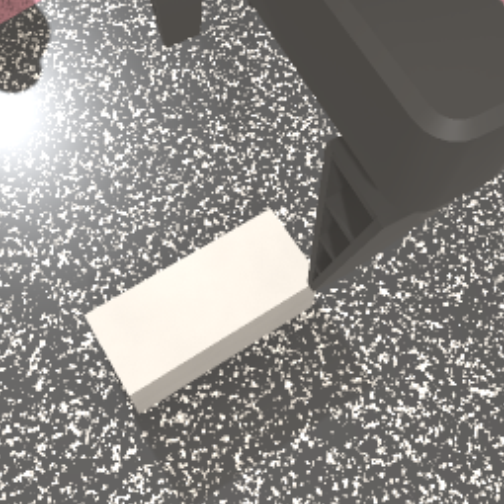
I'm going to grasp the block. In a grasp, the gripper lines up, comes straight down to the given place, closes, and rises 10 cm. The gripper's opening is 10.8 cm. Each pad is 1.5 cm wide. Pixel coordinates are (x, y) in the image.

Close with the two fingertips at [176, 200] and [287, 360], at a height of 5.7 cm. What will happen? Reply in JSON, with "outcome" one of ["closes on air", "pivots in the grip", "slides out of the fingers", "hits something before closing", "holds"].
{"outcome": "closes on air"}
